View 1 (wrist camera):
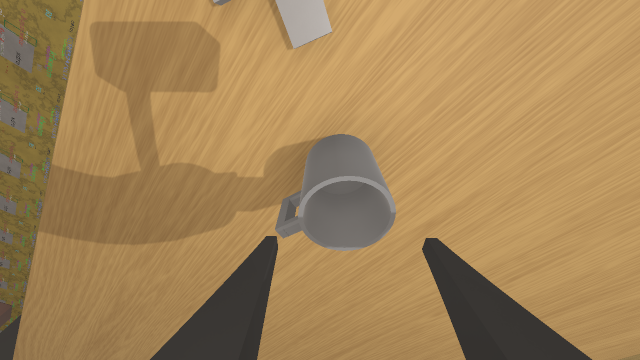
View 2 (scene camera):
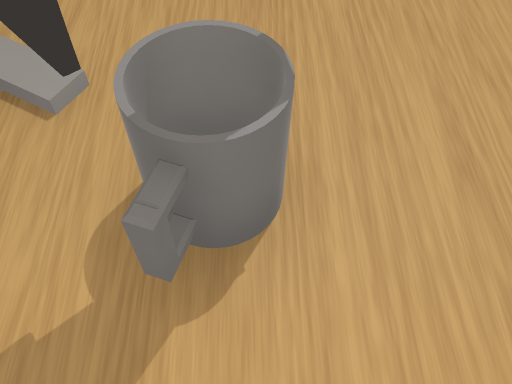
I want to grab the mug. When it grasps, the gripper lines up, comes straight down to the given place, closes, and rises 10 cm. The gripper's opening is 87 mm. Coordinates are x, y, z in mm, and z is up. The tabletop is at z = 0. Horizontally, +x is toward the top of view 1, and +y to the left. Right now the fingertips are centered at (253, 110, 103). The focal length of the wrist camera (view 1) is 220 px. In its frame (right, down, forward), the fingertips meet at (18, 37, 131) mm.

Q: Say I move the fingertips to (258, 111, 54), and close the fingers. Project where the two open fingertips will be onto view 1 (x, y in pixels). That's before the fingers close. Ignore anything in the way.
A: (287, 188) and (400, 189)

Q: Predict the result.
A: It's held firmly, and lifts cleanly.
